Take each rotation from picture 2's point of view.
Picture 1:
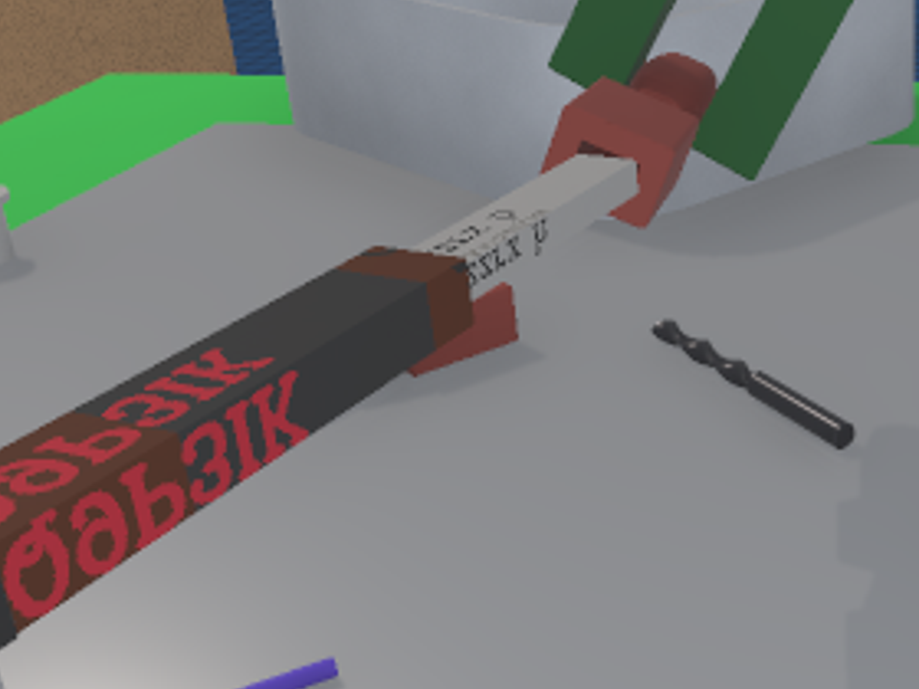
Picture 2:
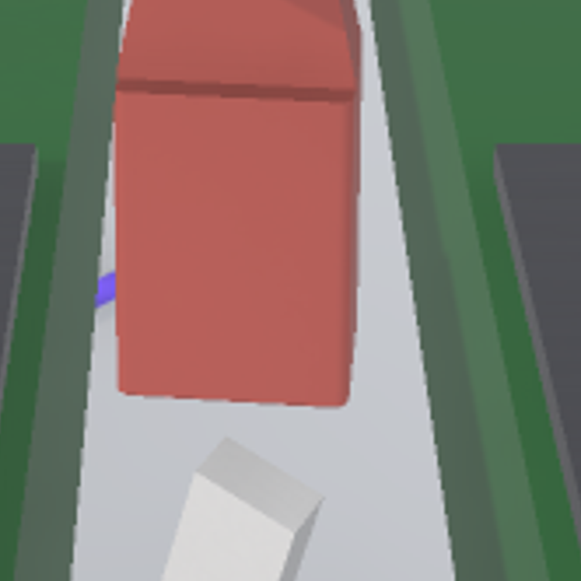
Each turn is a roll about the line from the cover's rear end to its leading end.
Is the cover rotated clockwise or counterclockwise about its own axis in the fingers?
clockwise
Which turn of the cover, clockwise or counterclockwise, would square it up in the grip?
counterclockwise
